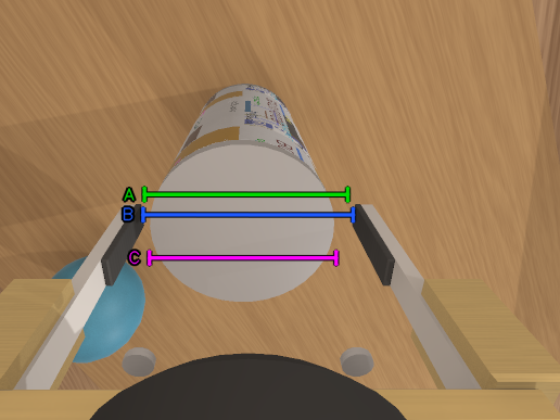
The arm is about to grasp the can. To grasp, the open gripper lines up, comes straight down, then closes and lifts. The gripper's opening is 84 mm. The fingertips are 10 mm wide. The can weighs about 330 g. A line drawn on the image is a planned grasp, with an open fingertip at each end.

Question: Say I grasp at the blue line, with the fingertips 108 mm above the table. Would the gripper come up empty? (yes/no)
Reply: no
